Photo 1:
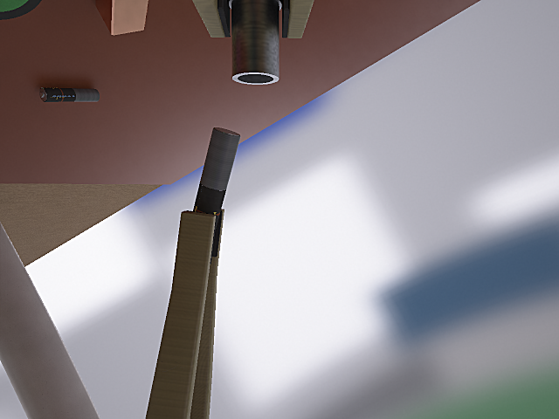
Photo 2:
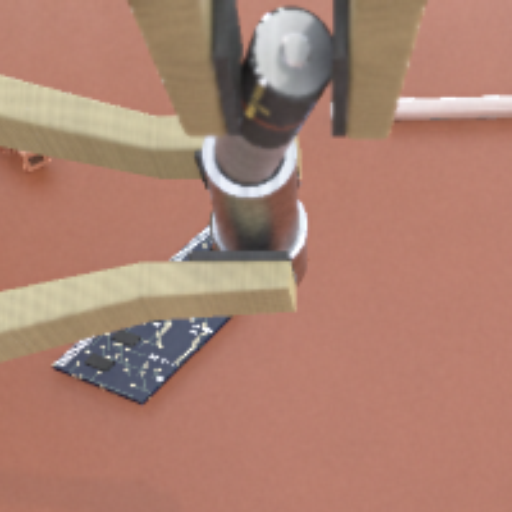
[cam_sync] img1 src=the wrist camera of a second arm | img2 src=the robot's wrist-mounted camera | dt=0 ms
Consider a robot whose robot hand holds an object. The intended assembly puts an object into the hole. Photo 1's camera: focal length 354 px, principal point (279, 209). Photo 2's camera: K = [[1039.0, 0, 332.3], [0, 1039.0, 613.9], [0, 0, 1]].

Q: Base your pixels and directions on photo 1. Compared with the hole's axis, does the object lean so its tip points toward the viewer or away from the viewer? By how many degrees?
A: 14° toward

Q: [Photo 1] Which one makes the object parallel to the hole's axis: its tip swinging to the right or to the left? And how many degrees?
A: 16° left

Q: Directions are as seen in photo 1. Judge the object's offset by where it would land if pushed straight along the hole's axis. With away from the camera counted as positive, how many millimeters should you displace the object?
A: -2.3 mm

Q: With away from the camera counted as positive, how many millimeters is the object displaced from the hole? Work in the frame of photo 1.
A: 2.3 mm

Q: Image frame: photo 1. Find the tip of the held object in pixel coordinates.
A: (227, 131)

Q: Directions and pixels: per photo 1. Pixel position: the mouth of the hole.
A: (255, 78)

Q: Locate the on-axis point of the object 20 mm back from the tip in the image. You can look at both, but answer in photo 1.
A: (214, 181)

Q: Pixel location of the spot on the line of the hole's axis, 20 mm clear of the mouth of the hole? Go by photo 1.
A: (255, 135)

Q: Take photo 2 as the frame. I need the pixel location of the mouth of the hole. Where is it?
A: (249, 153)

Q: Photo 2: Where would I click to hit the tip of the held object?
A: (247, 149)

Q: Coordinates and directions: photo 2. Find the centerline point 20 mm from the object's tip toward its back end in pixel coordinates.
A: (265, 112)

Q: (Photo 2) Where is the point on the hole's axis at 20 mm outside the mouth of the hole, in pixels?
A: (241, 81)

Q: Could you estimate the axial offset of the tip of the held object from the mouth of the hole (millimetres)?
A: 18.5

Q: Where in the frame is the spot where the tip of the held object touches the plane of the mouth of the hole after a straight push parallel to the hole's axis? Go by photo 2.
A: (254, 209)

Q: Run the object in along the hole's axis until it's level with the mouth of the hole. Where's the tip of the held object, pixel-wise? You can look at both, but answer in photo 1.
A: (226, 79)
